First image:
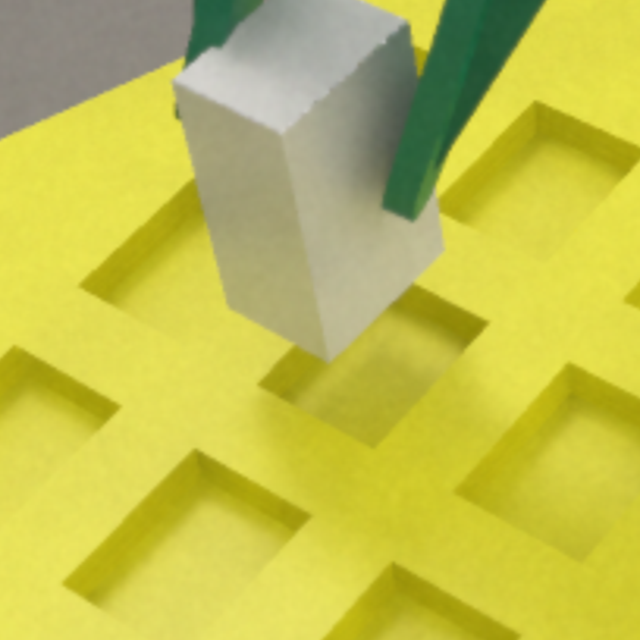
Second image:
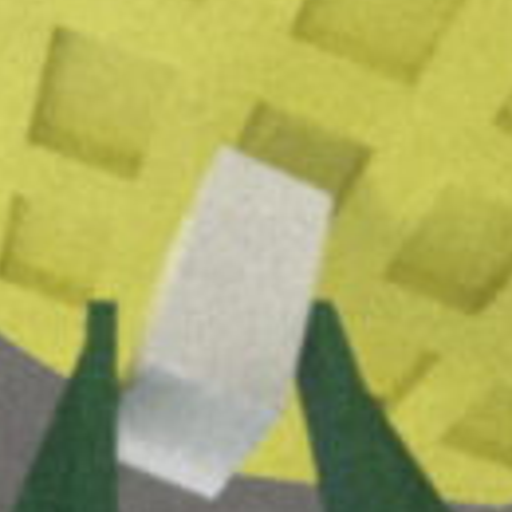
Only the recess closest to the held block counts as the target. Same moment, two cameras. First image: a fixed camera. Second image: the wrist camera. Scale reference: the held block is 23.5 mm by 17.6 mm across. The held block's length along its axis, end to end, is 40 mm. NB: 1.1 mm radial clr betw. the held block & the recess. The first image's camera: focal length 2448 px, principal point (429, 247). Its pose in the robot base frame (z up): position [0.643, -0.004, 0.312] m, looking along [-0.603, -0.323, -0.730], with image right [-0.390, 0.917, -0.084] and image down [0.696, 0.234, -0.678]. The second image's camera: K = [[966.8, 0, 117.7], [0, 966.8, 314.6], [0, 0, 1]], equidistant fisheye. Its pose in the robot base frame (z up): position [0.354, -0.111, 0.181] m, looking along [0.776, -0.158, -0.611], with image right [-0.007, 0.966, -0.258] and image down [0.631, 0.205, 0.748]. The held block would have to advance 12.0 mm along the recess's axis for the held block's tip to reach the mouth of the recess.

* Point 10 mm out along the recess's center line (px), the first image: (366, 303)
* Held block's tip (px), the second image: (248, 221)
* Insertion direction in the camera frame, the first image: [0.08, 0.68, 0.73]
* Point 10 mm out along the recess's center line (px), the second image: (278, 223)
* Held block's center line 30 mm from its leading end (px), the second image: (200, 374)

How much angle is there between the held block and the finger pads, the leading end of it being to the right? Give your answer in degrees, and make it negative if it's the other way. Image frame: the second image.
+17
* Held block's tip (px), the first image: (337, 280)

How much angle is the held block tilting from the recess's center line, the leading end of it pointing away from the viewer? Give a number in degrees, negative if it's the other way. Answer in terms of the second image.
+1
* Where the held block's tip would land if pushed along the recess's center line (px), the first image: (347, 340)
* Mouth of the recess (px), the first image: (374, 353)

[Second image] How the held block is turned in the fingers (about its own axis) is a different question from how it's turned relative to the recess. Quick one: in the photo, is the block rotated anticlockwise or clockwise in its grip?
It's rotated clockwise in its grip.

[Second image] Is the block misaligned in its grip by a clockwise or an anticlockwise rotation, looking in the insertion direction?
Clockwise

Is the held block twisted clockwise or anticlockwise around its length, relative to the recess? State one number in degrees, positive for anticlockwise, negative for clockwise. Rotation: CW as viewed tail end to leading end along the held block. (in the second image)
-2

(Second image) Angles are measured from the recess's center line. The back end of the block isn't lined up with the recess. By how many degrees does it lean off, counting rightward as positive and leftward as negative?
-2°

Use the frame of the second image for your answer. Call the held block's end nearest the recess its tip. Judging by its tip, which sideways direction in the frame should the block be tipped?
Left
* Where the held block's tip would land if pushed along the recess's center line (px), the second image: (261, 170)
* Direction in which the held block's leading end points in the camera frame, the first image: [0.11, 0.70, 0.70]
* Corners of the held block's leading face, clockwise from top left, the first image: (228, 309), (343, 202), (445, 252), (330, 364)
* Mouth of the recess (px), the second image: (287, 180)

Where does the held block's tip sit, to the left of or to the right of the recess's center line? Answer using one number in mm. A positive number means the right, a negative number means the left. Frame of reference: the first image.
-3.3
